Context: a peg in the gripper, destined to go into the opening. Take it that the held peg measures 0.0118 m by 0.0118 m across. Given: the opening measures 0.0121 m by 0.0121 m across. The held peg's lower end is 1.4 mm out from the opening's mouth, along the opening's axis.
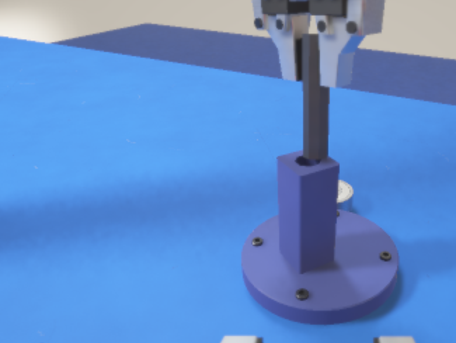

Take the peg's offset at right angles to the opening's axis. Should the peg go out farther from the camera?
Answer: No
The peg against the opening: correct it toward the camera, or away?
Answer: toward the camera
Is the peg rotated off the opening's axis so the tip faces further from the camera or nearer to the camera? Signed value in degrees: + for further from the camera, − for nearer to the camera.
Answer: -9
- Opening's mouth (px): [307, 160]
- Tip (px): [315, 155]
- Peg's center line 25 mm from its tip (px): [316, 104]
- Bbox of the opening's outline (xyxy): [294, 154, 320, 166]
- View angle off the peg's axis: 73°
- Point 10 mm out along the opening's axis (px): [308, 141]
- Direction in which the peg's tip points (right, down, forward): [-0.01, 0.93, 0.37]
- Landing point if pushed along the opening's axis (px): [315, 158]
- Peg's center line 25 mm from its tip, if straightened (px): [316, 106]
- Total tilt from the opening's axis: 9°
